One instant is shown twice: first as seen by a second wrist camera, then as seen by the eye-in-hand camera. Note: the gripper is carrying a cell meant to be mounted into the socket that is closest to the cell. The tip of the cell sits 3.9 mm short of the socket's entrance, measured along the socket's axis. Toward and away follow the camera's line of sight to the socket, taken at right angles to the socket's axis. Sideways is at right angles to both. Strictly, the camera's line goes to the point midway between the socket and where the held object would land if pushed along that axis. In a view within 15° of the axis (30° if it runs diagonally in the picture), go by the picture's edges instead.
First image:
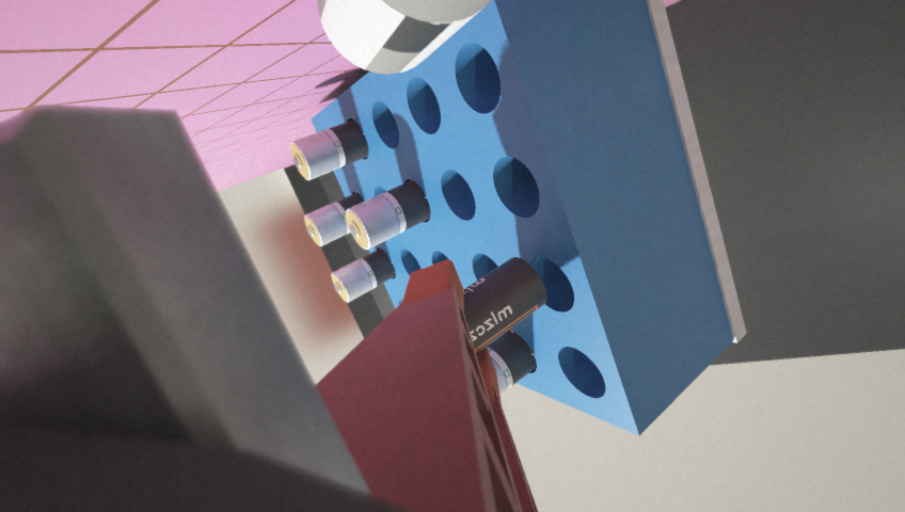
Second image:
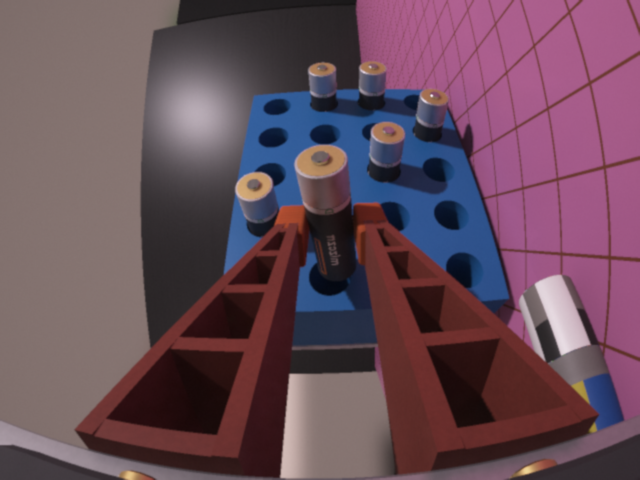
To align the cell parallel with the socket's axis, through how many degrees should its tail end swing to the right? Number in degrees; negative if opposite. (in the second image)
4
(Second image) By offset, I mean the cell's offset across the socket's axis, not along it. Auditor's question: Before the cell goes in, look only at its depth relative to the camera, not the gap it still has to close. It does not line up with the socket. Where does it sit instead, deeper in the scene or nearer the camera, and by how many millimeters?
Deeper in the scene, 2.6 mm
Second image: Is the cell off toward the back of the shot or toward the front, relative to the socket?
Toward the back
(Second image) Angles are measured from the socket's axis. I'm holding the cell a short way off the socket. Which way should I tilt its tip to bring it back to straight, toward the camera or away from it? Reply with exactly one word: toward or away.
away
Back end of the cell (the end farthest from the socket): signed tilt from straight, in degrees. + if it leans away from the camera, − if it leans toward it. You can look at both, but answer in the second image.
6°
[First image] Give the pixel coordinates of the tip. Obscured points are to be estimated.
[528, 280]
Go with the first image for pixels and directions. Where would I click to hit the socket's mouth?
[549, 284]
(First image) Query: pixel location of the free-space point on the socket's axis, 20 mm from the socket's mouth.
[491, 324]
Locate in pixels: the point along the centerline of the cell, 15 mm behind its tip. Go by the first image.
[482, 312]
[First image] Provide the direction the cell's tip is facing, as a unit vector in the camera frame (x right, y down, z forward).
[0.80, -0.49, 0.33]
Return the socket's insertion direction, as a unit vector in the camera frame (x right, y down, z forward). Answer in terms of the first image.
[0.78, -0.43, 0.45]
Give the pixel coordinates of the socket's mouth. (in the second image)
[329, 276]
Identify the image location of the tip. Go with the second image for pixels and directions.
[337, 265]
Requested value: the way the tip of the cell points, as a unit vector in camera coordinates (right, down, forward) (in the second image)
[0.13, 0.62, 0.78]
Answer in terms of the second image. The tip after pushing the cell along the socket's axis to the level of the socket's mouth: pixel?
[337, 270]
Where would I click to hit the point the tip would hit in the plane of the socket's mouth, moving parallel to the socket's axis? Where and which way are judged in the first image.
[539, 273]
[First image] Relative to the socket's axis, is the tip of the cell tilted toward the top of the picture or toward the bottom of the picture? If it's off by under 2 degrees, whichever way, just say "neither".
neither
